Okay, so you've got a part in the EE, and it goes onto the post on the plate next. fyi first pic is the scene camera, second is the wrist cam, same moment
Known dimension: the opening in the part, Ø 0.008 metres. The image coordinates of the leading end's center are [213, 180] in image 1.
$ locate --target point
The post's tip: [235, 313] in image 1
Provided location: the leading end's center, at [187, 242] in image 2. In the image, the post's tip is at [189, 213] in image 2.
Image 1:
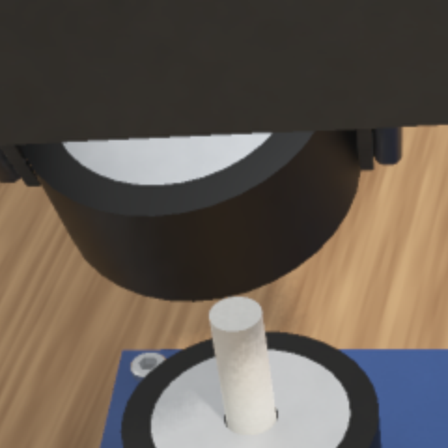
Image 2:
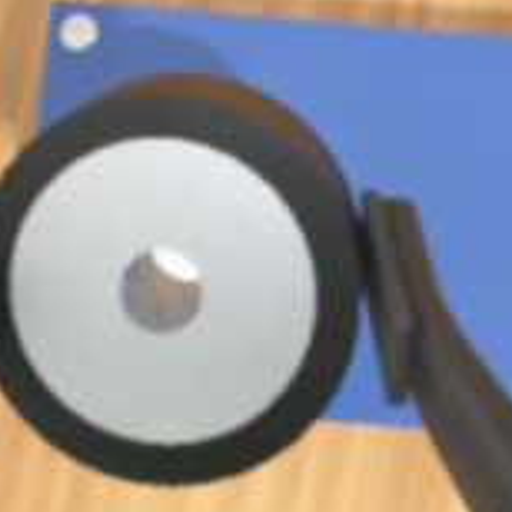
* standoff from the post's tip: 0.0253 m
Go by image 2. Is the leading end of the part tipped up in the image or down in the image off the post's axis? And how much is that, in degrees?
up, 14°
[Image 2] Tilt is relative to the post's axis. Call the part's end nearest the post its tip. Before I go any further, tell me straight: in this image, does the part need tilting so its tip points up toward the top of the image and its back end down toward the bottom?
No
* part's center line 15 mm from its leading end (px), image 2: [165, 283]
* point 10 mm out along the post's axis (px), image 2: [188, 212]
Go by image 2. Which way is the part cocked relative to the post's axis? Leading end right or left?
right
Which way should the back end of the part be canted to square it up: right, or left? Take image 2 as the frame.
It should be canted right.
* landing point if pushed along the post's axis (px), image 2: [191, 240]
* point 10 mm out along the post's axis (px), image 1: [227, 257]
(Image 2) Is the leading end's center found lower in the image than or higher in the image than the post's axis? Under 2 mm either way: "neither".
lower
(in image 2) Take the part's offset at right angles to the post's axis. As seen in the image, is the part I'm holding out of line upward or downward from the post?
downward
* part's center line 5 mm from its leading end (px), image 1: [203, 155]
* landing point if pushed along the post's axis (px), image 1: [236, 330]
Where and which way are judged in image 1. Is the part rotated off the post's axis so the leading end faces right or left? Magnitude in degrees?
right, 9°
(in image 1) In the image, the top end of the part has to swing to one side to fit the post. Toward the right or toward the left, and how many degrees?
Toward the right, 9°
